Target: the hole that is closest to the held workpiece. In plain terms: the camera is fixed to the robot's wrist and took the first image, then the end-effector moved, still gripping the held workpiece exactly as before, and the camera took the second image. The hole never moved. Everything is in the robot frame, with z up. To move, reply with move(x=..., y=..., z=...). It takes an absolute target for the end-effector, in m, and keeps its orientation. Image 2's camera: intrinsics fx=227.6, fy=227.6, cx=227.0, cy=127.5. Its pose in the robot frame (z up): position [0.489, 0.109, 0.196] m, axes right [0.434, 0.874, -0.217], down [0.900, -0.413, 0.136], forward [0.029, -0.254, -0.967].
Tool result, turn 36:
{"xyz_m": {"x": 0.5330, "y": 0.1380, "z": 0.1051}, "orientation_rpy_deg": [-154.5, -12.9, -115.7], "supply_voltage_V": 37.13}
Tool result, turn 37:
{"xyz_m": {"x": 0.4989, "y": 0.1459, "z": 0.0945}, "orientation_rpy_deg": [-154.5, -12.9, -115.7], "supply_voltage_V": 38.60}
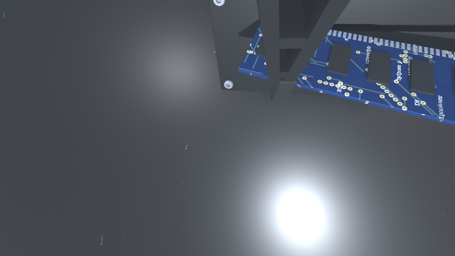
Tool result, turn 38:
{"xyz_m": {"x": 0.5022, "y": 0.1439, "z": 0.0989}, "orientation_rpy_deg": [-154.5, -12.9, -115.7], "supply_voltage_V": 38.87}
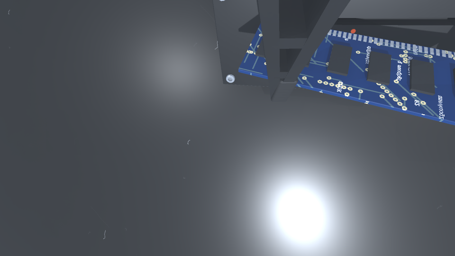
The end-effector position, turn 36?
{"x": 0.5330, "y": 0.1380, "z": 0.1051}
